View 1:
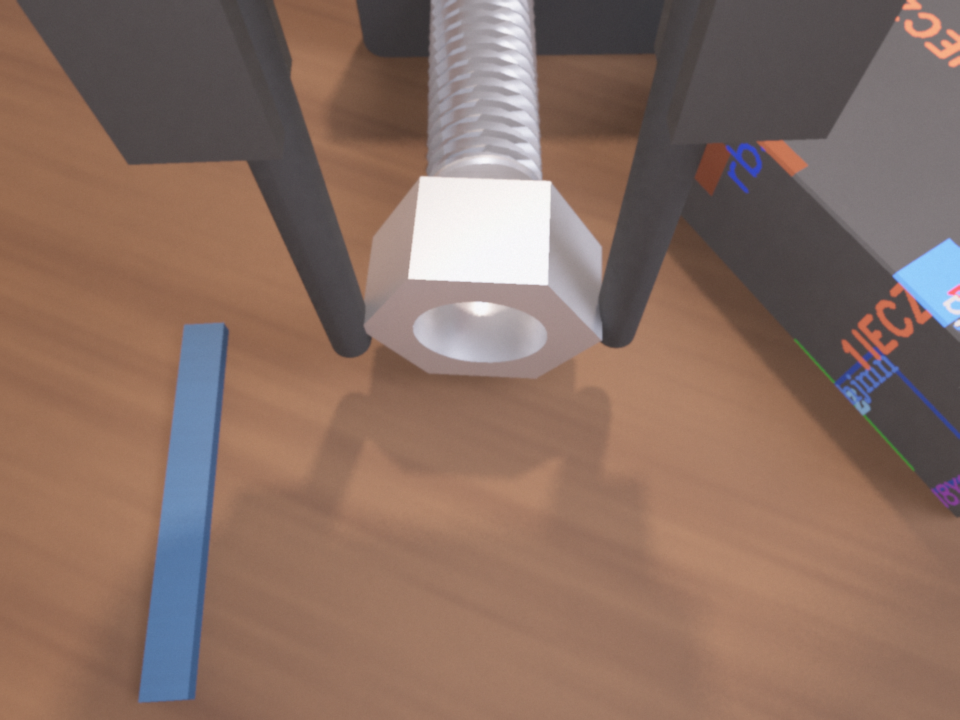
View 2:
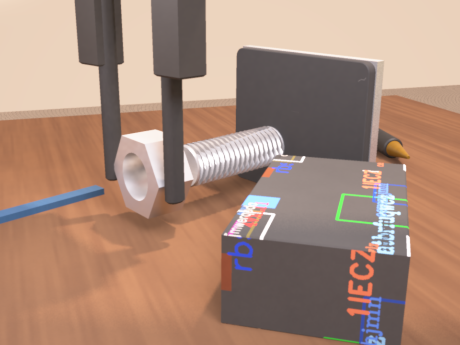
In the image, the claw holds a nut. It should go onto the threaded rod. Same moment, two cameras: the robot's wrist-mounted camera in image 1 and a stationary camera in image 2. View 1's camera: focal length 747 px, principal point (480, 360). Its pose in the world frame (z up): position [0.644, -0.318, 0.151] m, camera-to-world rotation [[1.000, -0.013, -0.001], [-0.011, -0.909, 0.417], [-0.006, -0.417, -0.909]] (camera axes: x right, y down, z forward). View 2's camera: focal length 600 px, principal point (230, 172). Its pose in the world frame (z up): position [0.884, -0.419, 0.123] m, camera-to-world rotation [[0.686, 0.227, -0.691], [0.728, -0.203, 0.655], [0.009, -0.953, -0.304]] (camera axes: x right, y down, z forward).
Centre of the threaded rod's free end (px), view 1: (485, 198)
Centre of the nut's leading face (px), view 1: (486, 240)
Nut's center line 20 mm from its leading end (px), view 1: (480, 332)
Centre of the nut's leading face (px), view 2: (168, 169)
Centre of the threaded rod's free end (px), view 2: (184, 166)
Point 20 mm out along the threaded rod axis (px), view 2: (154, 174)
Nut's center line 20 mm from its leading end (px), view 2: (135, 176)
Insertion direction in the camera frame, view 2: [0.73, -0.20, 0.66]
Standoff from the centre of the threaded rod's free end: 10.7 mm
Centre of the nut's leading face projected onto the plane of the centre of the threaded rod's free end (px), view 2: (184, 165)
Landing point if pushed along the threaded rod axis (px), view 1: (485, 195)
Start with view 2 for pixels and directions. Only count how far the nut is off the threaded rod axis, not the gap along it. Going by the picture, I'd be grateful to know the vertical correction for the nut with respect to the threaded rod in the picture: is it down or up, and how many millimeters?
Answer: Down, 0.8 mm
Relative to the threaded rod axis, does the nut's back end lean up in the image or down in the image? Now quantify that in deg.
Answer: Up, 1 degree
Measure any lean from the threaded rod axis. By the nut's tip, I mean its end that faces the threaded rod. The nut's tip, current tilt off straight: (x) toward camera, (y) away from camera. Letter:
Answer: x
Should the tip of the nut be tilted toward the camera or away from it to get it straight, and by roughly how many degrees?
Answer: Away from the camera, 4°
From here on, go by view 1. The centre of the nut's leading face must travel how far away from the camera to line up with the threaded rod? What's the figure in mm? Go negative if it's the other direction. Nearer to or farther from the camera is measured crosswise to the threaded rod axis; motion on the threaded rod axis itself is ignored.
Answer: 0.9
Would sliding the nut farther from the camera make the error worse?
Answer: No
